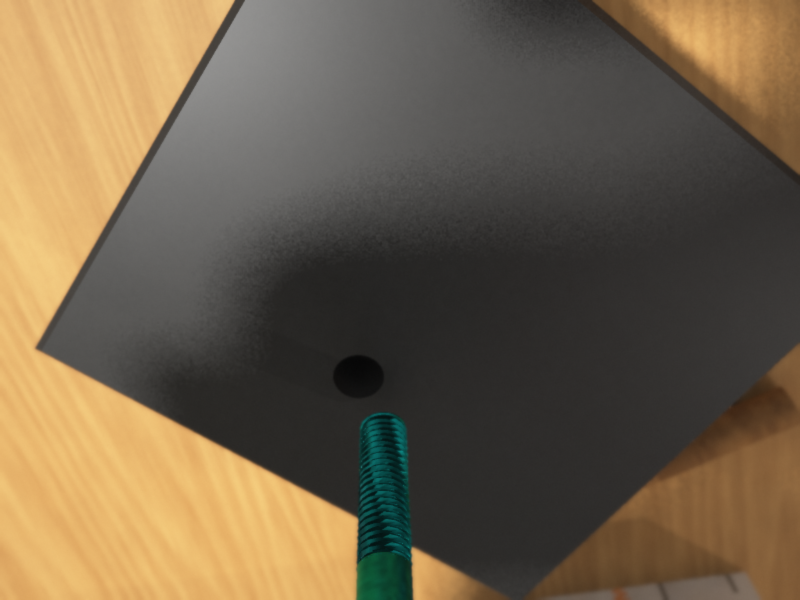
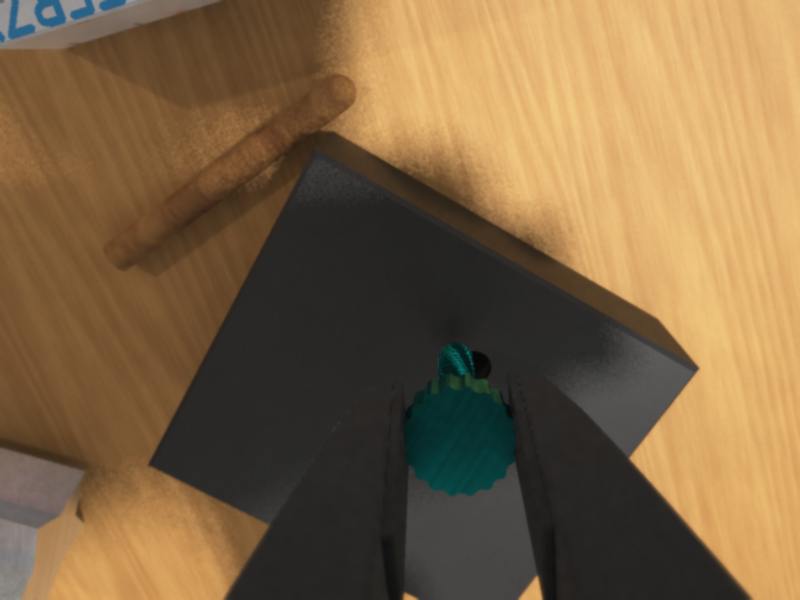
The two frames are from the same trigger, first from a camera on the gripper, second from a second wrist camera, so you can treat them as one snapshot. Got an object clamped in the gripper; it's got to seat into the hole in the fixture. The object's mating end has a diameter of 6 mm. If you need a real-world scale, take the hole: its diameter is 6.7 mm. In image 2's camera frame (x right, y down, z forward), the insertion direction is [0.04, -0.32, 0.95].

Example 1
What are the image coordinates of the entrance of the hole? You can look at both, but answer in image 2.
[473, 367]

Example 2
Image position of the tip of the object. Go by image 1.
[383, 427]

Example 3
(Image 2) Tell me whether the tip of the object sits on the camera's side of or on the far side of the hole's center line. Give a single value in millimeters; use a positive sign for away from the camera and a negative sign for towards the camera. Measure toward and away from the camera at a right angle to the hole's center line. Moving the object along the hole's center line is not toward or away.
-4.5

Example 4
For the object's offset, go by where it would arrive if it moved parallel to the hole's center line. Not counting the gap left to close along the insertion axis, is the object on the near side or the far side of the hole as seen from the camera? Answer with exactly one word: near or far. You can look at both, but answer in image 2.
near

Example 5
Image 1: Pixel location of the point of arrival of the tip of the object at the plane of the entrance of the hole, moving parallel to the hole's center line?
[383, 404]

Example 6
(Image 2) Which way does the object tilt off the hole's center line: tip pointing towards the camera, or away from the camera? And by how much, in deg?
9° away

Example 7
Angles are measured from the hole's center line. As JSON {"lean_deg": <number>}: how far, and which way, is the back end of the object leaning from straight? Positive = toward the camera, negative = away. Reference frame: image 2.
{"lean_deg": 9}

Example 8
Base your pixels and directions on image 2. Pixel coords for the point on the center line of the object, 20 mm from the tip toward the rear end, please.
[457, 392]

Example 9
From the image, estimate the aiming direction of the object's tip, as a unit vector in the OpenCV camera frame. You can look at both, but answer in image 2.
[0.06, -0.17, 0.98]

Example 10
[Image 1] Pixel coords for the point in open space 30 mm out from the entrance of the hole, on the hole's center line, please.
[348, 549]

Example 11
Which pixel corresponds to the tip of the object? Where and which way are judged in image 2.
[455, 358]

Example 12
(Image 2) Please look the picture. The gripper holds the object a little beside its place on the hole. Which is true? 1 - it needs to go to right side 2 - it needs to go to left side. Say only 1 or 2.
1

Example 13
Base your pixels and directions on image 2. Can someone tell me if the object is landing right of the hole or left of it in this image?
It's landing left of it.

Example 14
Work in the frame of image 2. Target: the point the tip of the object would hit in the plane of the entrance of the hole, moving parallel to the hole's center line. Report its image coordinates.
[454, 347]

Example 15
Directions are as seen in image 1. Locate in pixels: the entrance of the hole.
[358, 377]

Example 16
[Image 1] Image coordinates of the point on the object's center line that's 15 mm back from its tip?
[384, 525]

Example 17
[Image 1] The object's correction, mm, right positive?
-3.4 mm

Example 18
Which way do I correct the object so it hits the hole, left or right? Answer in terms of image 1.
left
